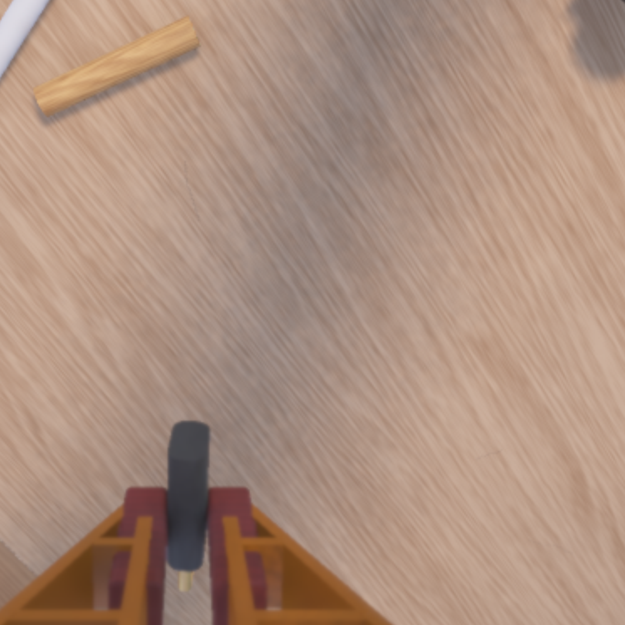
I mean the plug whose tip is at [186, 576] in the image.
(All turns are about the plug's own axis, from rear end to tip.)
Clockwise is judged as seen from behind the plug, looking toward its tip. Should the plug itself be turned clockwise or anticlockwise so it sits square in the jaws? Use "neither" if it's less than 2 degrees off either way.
anticlockwise
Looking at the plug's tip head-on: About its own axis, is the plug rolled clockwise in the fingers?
no
